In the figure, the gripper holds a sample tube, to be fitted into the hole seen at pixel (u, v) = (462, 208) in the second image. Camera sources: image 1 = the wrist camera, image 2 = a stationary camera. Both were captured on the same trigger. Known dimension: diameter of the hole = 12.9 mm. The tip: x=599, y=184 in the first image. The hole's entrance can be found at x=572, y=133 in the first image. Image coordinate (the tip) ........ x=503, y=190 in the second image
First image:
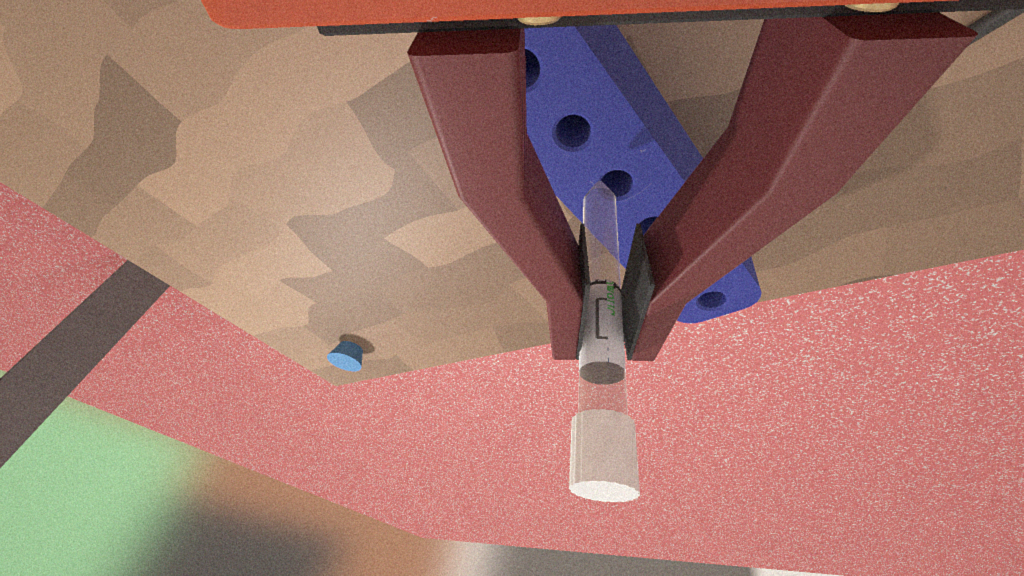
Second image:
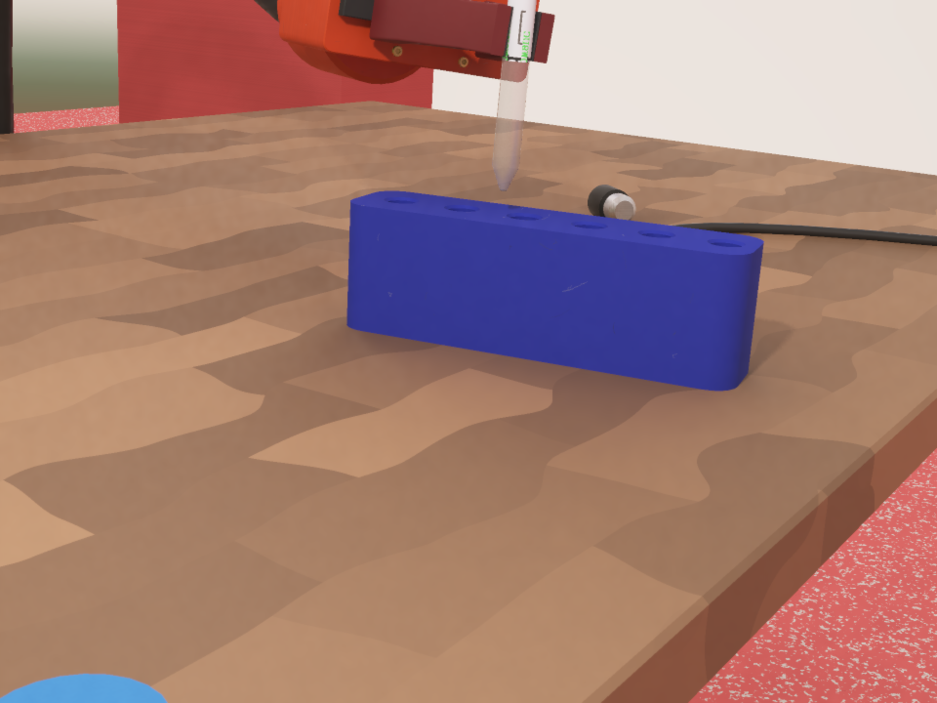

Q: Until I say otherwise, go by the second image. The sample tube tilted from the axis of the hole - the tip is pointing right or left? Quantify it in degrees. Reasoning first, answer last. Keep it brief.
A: Tip at x=503, y=190
50 mm back along its center line: x=515, y=69
If it were straight, that would be at x=510, y=69
The difference has a component of 4.6 px right
At about 2.44 px/mm, that's 4.6 / 2.44 = 1.9 mm
Its tail end leans asin(1.9 / 50) = 2° that way, so its tip points left
Final answer: left, 2°

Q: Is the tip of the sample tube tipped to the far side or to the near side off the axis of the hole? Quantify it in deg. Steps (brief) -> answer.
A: If it were straight, the sample tube would be seen about 80° from end-on
It's seen about 82° from end-on
Its tail end leans 82 - 80 = 2° to the far side, so its tip points to the near side
Final answer: near side, 2°

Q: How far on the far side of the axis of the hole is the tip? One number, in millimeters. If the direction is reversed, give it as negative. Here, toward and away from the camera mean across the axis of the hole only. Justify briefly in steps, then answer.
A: The second image: tip at x=503, y=190, hole at x=462, y=208
The first image: tip at x=599, y=184, hole at x=572, y=133
Let g be the gap along the axis, d the offset away from the second image's camera, and s the offset to the right in the second image
s ≈ 16.9 mm
In the second image it looks 8.4 mm out along the axis: 0.98 g + 0.18 d = 8.4
In the first image it looks 16.6 mm out along the axis: 0.48 g - 0.8 d + 0.35 s = 16.6
Solving: g = 9.9 mm, d = -7.4 mm
Final answer: -7.4

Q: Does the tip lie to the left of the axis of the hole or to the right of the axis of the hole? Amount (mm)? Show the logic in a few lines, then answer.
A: Tip at x=503, y=190, hole at x=462, y=208
Gap along the axis ≈ 9.9 mm
Pushed straight in, it lands at x=501, y=213
Its miss has a component of 39.9 px right
Scale that way ≈ 2.36 px/mm
Offset = 39.9 / 2.36 = 16.9 mm
Final answer: right, 16.9 mm

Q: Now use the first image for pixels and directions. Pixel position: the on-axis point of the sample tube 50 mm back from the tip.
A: x=600, y=283

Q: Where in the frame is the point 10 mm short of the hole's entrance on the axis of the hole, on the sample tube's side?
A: x=570, y=147

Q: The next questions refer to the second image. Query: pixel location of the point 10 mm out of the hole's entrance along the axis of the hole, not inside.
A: x=463, y=185

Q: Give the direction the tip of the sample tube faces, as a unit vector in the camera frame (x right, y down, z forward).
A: [-0.10, 0.96, 0.26]

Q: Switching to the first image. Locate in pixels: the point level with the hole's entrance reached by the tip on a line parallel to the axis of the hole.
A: x=600, y=169

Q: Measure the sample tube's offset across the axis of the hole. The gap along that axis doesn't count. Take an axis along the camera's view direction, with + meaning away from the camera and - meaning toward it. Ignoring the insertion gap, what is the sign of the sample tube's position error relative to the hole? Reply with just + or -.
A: +
